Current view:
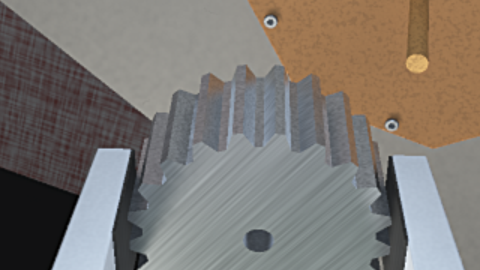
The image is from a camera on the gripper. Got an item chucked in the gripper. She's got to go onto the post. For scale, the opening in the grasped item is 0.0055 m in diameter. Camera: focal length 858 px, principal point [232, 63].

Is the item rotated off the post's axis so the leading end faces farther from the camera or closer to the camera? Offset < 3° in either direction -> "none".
none
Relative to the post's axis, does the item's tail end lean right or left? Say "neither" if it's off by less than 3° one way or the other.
right
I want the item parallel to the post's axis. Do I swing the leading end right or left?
right
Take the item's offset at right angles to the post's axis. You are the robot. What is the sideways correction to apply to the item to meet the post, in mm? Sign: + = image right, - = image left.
+29.9 mm
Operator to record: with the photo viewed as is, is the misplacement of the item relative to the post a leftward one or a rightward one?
Leftward
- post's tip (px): [417, 63]
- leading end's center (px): [260, 165]
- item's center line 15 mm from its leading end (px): [259, 215]
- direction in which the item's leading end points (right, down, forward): [0.04, -0.52, 0.86]
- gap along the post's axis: 47.3 mm
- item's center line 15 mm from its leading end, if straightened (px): [246, 215]
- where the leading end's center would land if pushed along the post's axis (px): [293, 46]
